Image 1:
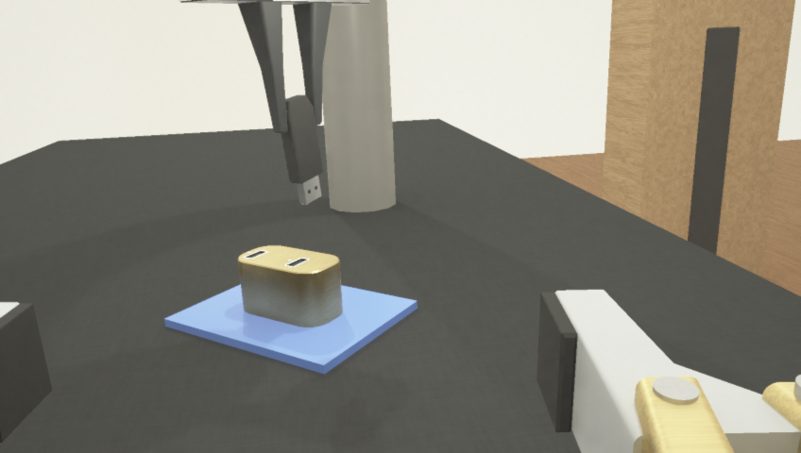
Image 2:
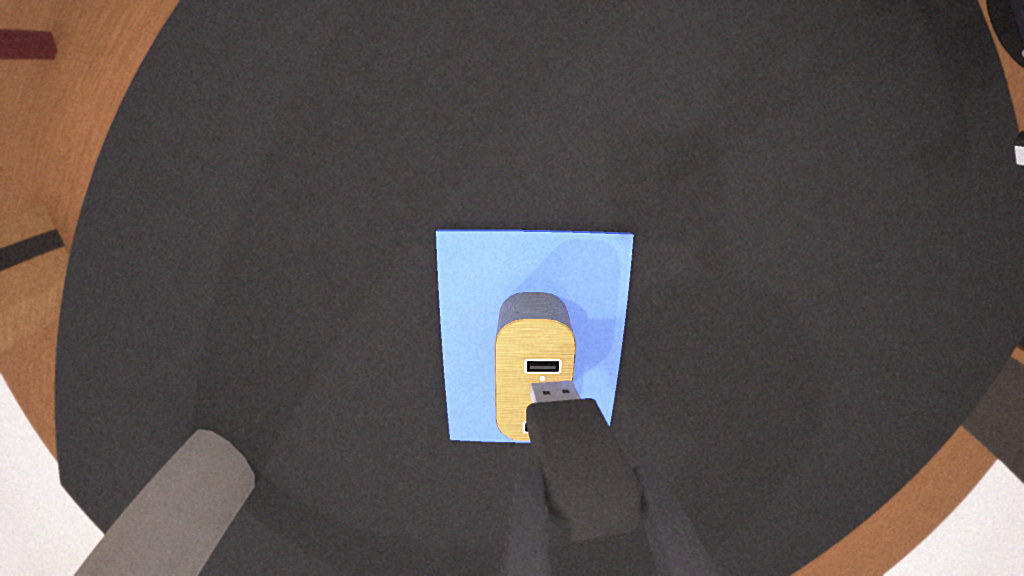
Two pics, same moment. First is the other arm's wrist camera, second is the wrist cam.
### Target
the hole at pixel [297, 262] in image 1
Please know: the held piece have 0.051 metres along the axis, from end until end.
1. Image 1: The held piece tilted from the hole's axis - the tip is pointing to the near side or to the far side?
far side
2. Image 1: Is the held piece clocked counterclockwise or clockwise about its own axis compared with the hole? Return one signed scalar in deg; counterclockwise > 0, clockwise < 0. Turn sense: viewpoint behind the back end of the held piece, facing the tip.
0
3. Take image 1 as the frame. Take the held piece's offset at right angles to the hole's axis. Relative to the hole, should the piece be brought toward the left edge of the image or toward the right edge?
It should be brought toward the left edge.
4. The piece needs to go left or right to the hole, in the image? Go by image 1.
Left
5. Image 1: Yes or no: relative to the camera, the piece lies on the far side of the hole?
No
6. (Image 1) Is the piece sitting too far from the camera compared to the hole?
No
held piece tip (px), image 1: [310, 200]
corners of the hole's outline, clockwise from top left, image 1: [285, 265], [301, 258], [308, 259], [292, 266]
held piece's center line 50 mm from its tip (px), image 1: [293, 99]
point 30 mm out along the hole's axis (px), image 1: [292, 206]
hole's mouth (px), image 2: [542, 366]
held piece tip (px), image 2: [551, 388]
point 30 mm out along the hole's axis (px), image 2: [547, 414]
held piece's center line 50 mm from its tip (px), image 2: [604, 524]
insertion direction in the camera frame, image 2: [0.02, -0.32, 0.95]
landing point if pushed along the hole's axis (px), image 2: [545, 335]
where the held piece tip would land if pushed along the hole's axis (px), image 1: [316, 266]
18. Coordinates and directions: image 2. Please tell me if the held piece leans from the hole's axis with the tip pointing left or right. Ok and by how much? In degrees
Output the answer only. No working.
left, 8 degrees
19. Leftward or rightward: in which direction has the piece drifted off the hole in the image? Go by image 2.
Rightward
